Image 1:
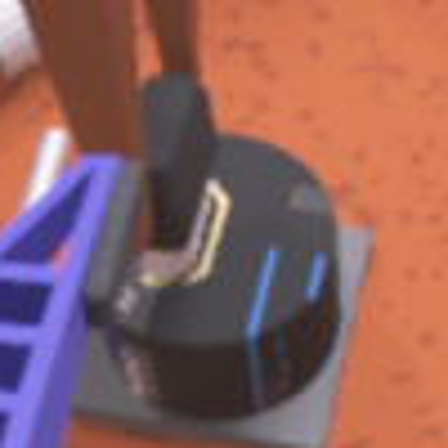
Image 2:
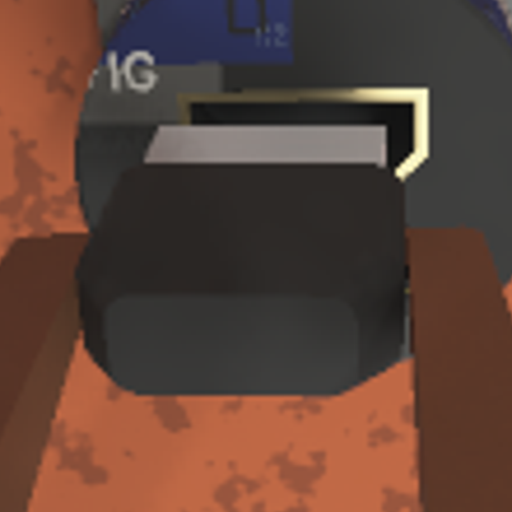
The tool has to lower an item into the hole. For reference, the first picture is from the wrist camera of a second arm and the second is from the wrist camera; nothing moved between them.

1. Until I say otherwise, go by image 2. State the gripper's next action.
Tilt the item's back end 2.5 degrees right, pivoting on its tip. Shift the item 2.9 mm right. Then guide it straight in.
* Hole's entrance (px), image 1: (187, 232)
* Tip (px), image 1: (181, 229)
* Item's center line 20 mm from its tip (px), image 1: (169, 172)
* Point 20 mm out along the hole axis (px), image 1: (177, 173)
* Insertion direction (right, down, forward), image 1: [-0.03, 0.59, 0.81]
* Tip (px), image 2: (274, 164)
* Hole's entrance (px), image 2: (304, 143)
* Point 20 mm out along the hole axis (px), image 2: (297, 225)
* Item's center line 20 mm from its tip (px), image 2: (254, 251)
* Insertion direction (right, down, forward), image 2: [0.02, -0.45, 0.89]
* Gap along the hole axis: 5.2 mm
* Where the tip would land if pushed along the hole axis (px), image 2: (277, 145)
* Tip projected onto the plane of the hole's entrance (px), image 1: (184, 244)
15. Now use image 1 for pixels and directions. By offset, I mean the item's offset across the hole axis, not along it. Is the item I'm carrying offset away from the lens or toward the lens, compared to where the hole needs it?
It's offset toward the lens.
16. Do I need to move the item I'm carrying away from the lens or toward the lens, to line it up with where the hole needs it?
I need to move it away from the lens.
